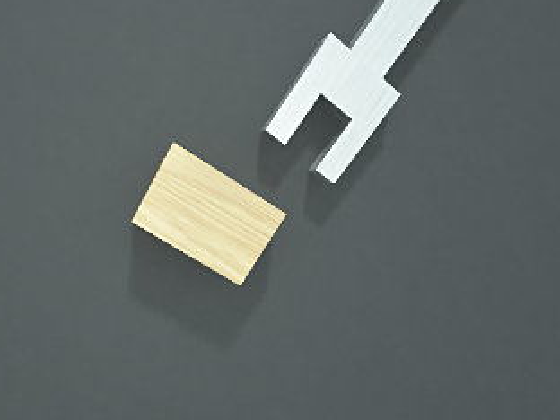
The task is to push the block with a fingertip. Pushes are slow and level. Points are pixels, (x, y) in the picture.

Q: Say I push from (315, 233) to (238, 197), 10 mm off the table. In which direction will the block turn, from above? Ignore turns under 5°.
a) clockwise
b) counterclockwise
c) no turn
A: b
